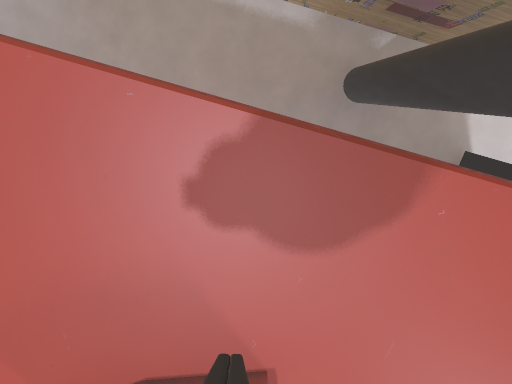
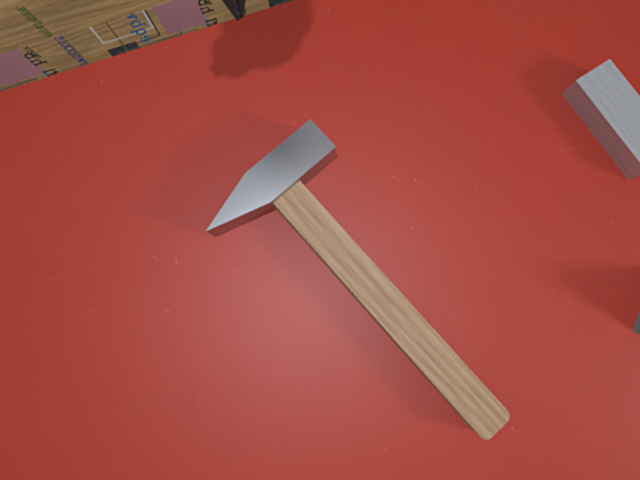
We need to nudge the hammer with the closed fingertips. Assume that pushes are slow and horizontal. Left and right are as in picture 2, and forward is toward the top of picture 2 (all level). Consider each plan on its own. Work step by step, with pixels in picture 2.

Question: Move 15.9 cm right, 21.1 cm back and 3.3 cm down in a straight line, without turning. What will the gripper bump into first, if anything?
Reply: Path of the gripper's tip: (238, 15) to (459, 314)
Height above the table: 8.2 cm to 4.8 cm
Nothing is in the way.
Answer: Nothing

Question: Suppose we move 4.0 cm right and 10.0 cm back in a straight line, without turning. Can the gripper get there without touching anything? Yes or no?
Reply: Path of the gripper's tip: (238, 15) to (292, 150)
Height above the table: 8.2 cm to 8.2 cm
Nothing is in the way.
Answer: Yes

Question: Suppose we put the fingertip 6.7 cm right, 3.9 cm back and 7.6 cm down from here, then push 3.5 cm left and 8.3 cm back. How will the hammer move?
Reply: Center of mass: (291, 191)
Path: (329, 113) to (288, 206)
Looking along the push, its line passes 0.2 cm left of the center of mass.
That leaves almost no lever to turn it.
Answer: It slides along with almost no turn.
